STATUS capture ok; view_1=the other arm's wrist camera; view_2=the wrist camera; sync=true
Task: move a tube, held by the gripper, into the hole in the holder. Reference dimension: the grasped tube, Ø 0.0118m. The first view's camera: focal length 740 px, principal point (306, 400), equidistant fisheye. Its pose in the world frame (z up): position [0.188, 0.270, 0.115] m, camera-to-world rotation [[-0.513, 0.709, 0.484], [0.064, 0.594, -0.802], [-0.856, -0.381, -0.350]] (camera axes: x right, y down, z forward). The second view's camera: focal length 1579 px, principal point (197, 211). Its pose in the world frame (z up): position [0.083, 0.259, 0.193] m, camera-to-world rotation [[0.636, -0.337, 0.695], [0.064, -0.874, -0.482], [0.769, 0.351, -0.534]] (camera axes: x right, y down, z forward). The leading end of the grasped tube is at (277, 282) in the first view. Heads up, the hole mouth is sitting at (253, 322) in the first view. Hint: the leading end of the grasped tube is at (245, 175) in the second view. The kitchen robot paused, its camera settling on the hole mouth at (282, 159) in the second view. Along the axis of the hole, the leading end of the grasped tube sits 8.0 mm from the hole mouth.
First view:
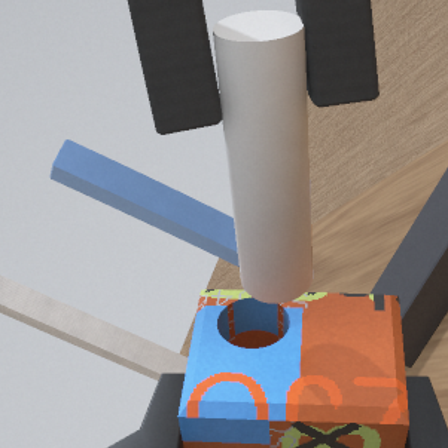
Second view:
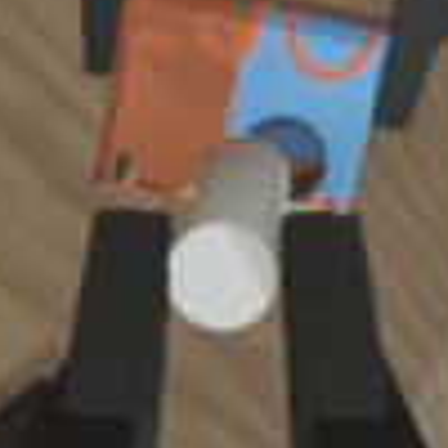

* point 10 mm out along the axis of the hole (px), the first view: (251, 278)
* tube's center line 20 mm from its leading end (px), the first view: (269, 180)
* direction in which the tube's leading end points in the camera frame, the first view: [0.03, 0.64, 0.76]
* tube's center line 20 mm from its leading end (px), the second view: (235, 215)
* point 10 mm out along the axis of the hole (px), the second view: (276, 175)
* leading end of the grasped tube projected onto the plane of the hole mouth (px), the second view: (251, 163)
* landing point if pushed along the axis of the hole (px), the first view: (277, 316)

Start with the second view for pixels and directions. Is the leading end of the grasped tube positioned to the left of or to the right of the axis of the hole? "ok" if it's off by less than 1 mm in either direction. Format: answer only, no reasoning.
left

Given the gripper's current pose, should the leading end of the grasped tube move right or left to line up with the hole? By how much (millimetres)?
4 mm right

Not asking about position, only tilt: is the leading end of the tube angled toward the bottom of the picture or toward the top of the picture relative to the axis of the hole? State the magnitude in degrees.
1 degree up

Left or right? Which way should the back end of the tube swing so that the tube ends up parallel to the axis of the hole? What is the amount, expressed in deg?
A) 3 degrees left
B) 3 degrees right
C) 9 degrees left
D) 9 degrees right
A

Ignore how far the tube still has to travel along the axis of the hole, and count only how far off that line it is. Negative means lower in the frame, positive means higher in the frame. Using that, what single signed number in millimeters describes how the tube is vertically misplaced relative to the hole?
-1 mm

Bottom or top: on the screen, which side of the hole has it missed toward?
bottom
